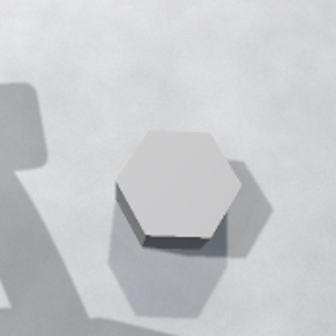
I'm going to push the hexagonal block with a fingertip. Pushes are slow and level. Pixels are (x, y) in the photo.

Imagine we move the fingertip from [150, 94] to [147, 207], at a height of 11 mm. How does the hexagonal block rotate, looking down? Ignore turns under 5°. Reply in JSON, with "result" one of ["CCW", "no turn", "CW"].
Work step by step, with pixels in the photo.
In the photo, it goes mostly down.
The center of mass is at [174, 192].
The push's line passes left of the center of mass.
Pushing down, left of the center of mass, turns it counterclockwise.
Answer: {"result": "CCW"}
